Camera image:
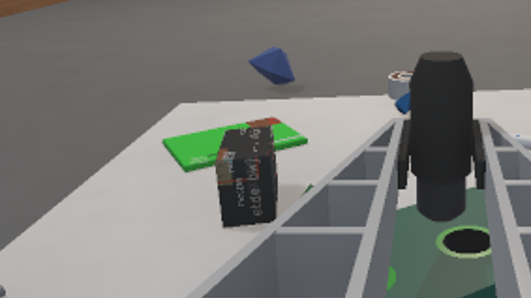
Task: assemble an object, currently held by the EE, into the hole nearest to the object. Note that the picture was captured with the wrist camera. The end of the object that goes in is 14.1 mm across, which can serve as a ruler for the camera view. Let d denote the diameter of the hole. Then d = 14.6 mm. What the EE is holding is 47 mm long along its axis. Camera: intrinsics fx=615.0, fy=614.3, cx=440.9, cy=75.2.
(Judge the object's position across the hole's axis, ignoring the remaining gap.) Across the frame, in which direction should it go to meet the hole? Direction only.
right
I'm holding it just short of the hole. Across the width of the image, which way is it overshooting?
To the left.
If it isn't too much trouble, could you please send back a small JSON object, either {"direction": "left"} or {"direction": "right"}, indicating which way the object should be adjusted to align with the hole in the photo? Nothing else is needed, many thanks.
{"direction": "right"}
